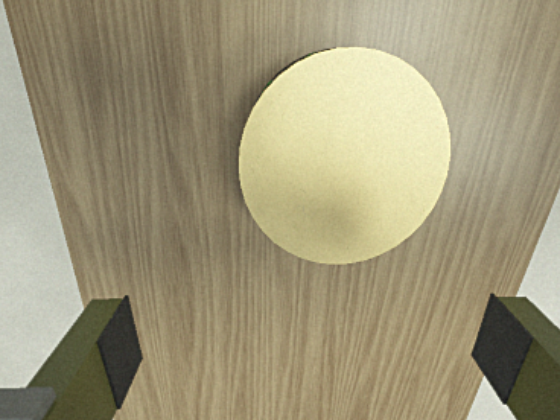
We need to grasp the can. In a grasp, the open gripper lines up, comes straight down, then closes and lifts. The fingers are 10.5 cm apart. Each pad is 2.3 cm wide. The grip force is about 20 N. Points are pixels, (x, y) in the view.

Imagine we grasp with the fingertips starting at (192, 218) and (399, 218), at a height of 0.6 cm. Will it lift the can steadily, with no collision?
No.
